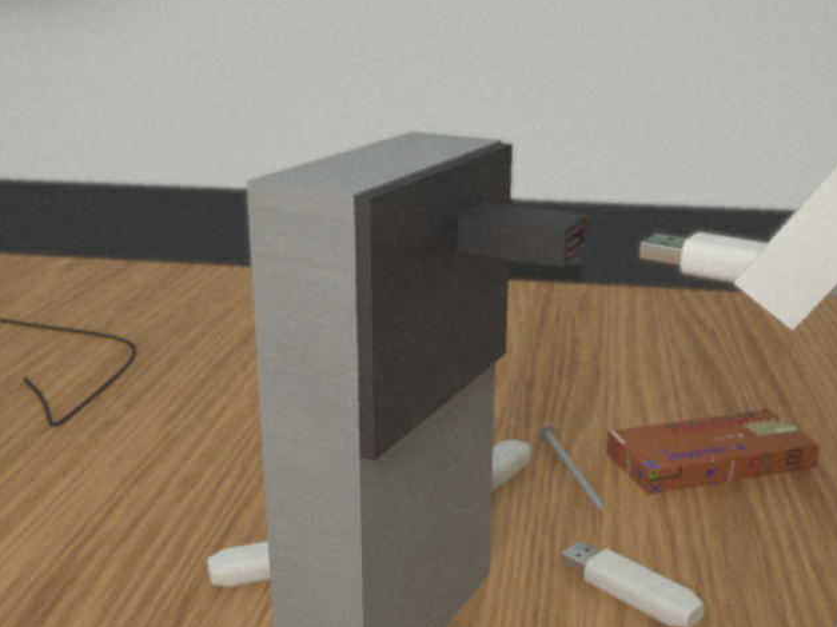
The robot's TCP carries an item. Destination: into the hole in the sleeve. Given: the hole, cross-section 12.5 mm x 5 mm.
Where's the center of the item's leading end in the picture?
(647, 245)
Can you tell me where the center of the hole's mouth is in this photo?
(575, 240)
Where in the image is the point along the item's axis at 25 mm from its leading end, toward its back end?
(737, 260)
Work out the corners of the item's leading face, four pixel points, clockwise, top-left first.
(640, 242), (655, 233), (654, 248), (638, 258)
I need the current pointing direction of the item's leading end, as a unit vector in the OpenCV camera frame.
[-0.84, -0.20, 0.50]
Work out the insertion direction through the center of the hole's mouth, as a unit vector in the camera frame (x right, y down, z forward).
[-0.88, -0.16, 0.45]
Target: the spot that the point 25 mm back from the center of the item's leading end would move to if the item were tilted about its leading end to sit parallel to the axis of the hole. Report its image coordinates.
(739, 257)
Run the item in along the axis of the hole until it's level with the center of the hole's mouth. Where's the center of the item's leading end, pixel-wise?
(582, 236)
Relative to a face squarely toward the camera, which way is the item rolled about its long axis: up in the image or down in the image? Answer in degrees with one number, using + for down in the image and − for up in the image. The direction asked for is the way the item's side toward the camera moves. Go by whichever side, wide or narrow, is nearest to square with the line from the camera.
+15.7
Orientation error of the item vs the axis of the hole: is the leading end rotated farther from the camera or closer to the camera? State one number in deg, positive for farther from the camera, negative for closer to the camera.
+4.0
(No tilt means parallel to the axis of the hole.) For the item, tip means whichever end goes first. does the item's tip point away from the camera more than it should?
yes
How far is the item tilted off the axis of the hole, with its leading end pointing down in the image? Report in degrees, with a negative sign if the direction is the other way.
-2.0
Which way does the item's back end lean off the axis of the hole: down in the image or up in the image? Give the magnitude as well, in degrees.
Down, 2.0°
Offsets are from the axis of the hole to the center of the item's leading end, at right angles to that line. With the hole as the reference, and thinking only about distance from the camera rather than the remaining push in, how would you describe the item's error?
Further from the camera than the target
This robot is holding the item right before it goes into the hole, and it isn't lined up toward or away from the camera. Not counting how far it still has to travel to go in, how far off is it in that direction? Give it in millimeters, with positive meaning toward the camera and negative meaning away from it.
-5.3 mm
